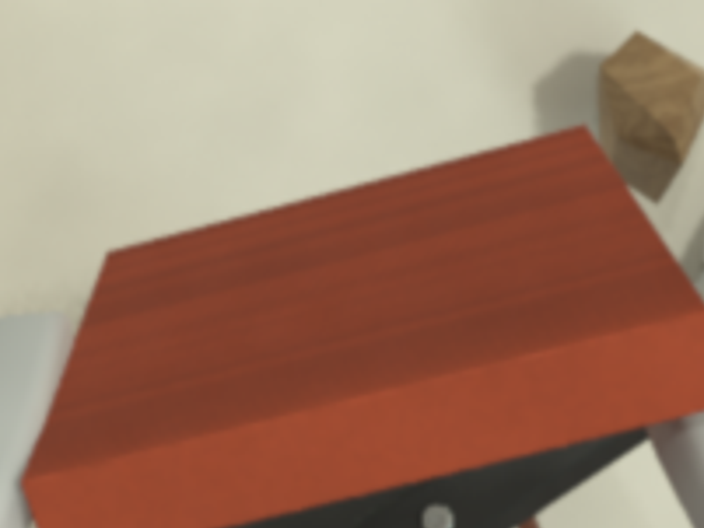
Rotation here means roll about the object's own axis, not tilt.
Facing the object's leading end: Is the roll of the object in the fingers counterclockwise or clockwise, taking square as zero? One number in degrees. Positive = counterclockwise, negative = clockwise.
-12
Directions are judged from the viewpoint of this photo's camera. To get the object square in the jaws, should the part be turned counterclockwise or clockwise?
clockwise
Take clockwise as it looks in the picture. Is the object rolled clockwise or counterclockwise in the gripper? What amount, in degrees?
counterclockwise, 12°
